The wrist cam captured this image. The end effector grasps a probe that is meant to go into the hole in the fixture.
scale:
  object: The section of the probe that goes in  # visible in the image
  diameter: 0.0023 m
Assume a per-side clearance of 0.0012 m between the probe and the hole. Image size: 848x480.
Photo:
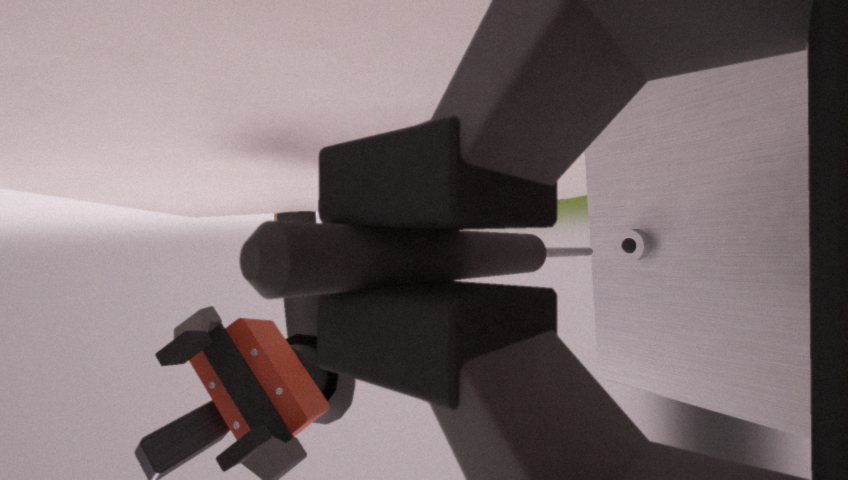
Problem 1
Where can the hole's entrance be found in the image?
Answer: (628, 245)

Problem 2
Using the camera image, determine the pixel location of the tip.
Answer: (592, 251)

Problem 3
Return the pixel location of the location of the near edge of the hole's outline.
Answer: (635, 244)

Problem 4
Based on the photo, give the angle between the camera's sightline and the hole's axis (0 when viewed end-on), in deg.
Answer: 33°

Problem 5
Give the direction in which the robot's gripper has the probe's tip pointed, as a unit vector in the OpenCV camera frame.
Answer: [0.64, 0.01, 0.77]

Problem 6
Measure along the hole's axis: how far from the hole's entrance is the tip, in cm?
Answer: 1.90 cm

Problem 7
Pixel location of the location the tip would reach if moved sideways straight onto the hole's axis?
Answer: (588, 249)

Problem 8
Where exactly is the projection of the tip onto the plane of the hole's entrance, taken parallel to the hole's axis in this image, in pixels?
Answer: (632, 246)

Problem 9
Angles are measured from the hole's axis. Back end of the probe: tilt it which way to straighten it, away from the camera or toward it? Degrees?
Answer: Away from the camera, 19°

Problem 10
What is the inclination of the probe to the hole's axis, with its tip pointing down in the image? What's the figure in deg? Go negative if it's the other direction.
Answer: 2

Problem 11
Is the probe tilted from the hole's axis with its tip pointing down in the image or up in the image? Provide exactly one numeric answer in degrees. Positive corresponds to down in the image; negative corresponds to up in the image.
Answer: 2

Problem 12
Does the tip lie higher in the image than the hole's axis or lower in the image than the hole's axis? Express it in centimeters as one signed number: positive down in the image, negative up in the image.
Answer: 0.06

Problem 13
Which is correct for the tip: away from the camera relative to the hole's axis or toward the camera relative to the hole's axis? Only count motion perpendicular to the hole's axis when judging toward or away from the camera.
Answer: Toward

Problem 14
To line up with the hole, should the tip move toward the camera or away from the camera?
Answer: Away
